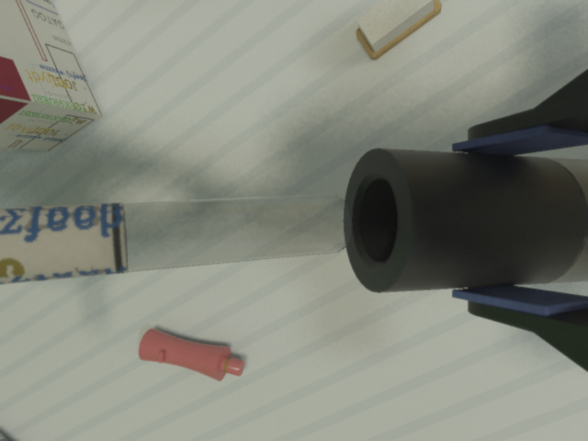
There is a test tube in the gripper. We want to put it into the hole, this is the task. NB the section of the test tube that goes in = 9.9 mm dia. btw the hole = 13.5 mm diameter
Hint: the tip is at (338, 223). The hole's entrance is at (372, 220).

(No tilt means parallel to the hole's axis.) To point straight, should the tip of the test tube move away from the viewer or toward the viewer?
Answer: toward
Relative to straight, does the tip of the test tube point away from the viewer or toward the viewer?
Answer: away
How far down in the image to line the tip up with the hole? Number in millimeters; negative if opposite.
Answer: -0.4
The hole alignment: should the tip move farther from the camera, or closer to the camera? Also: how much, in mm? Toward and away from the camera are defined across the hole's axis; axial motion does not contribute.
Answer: Closer, 4.7 mm
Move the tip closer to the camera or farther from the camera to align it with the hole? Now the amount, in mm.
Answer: Closer, 4.7 mm
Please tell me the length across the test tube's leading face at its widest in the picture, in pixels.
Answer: 53 px
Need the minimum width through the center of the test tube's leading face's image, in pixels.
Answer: 22 px
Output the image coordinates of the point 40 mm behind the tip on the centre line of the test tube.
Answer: (75, 241)
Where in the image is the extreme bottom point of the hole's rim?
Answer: (372, 262)
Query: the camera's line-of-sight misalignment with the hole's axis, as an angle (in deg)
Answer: 62°
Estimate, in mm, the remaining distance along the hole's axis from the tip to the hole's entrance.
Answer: 3.8 mm
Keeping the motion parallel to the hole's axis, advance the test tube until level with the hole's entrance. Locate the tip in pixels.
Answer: (359, 223)
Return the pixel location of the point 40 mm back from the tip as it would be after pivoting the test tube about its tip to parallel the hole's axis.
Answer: (76, 223)
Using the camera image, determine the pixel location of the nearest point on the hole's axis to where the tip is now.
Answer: (350, 220)
